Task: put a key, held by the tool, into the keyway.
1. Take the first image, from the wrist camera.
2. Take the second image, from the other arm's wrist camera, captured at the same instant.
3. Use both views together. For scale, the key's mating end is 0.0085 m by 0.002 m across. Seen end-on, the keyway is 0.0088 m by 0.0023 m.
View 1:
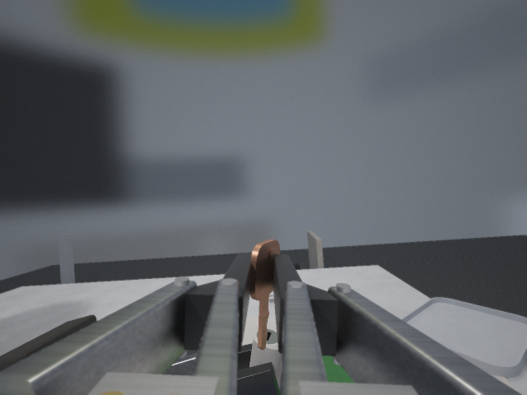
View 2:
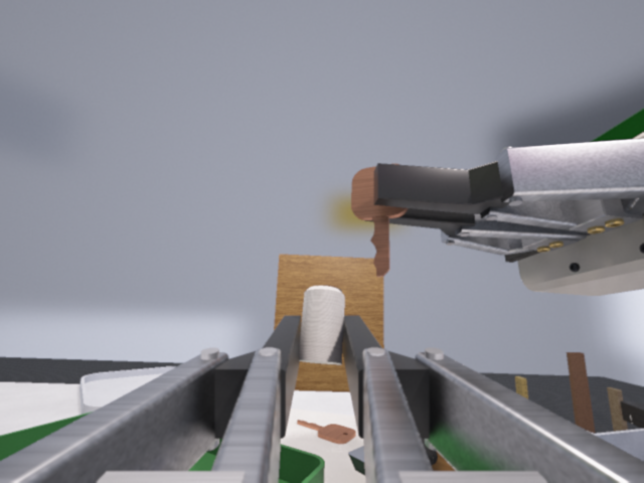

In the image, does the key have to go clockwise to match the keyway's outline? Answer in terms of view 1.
No.
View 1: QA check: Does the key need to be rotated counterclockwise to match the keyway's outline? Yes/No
Yes
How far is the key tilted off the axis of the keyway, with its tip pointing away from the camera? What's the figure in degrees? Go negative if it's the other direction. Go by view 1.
-1
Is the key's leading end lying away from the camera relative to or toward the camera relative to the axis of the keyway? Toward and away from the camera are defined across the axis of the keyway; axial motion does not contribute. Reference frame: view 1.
toward
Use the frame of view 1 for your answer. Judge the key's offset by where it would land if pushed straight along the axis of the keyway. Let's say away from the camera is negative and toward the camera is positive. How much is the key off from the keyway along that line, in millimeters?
+23 mm
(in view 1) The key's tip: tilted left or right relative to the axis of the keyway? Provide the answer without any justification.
right
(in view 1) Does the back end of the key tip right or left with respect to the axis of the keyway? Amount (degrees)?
left, 6 degrees
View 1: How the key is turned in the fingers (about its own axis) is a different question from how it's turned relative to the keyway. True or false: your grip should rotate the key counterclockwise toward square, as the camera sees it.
True
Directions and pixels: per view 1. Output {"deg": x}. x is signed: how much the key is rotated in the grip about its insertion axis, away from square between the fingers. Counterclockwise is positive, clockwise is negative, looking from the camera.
{"deg": -26}
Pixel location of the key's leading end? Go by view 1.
(263, 348)
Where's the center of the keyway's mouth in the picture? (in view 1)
(268, 336)
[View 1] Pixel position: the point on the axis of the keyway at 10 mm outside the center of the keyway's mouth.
(270, 320)
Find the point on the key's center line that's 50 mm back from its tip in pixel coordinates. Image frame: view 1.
(266, 250)
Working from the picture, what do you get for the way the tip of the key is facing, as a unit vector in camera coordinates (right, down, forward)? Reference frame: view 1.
[-0.04, 1.00, 0.02]
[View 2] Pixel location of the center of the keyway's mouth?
(325, 290)
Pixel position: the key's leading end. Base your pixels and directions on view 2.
(379, 276)
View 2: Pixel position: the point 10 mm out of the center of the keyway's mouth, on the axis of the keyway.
(326, 268)
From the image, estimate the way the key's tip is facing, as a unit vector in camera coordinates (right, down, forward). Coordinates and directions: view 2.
[-0.06, 0.95, -0.32]
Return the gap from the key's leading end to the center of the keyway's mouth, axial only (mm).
8 mm
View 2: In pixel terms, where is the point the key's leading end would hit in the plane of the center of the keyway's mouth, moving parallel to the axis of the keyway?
(380, 293)
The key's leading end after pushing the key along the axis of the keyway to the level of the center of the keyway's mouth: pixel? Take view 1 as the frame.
(261, 362)
